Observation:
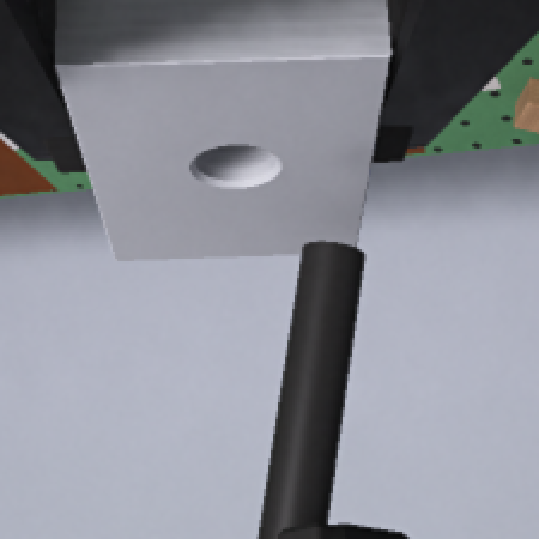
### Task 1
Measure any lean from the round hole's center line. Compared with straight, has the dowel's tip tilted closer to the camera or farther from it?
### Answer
Closer to the camera.
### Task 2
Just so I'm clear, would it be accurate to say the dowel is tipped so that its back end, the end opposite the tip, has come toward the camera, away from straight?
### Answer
No
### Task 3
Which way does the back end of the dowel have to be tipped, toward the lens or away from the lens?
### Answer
Toward the lens
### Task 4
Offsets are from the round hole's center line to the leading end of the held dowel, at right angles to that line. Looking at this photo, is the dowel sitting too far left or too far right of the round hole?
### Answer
It's sitting too far right.
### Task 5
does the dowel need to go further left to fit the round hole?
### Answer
yes
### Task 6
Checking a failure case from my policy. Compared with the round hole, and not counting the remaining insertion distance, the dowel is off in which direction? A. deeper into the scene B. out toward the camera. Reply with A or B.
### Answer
B
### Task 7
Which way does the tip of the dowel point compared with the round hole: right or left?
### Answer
Right
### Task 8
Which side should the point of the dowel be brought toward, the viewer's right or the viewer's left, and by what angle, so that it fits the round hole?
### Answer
The viewer's left, 11°
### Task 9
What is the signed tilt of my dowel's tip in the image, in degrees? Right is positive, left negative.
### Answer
11°
